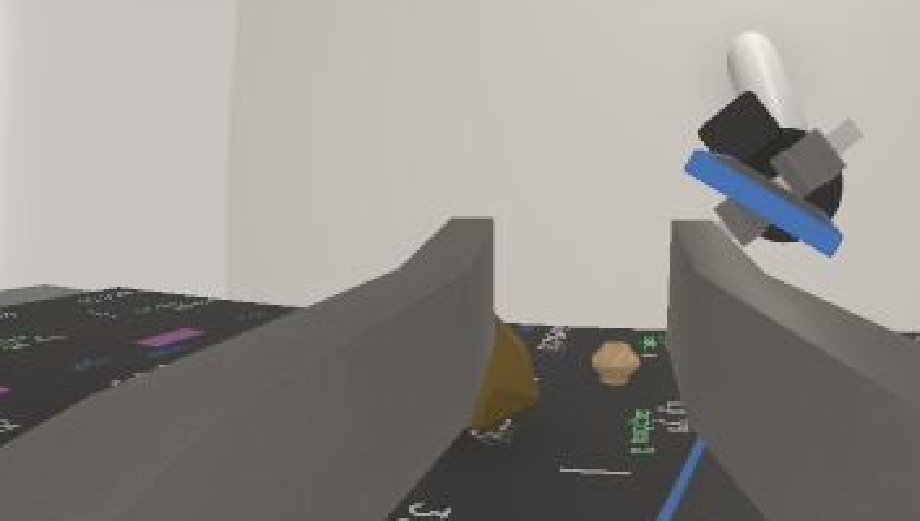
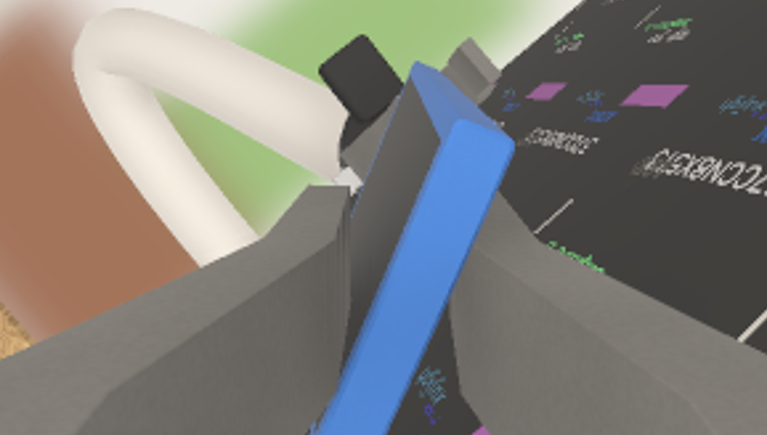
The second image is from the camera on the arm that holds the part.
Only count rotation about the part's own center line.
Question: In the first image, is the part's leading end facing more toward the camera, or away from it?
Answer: toward

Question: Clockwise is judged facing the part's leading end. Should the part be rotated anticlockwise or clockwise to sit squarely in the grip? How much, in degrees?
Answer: 22 degrees clockwise

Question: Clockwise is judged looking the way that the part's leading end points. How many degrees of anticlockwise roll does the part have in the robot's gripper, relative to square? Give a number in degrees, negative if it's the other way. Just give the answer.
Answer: -22

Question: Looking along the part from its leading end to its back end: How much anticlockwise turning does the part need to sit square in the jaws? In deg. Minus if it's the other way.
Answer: -22
